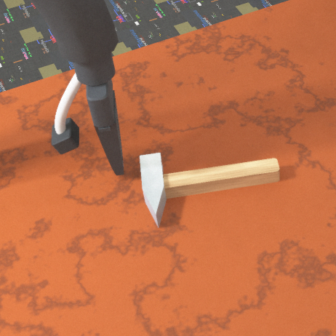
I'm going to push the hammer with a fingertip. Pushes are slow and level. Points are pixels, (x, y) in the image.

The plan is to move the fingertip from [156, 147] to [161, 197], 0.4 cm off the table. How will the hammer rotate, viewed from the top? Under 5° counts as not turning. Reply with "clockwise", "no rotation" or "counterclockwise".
no rotation
